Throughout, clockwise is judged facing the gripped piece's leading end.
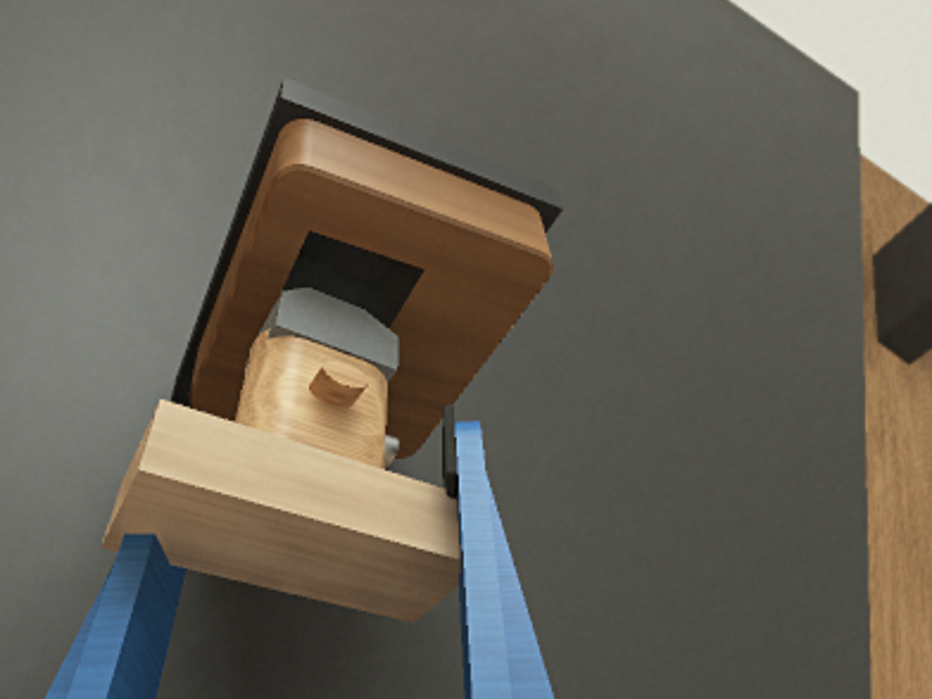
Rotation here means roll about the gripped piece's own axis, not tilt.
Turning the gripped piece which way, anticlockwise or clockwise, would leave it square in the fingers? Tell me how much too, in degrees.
Clockwise, 29 degrees
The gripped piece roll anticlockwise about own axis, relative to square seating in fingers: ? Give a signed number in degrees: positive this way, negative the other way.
29
